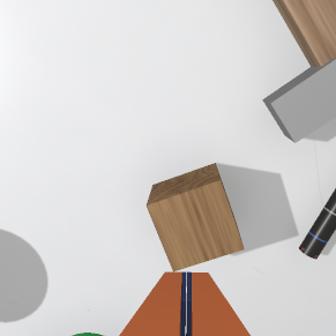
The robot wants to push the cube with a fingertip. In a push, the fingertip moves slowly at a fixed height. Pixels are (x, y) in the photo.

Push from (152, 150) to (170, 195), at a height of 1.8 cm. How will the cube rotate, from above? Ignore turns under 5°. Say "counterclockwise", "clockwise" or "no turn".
counterclockwise
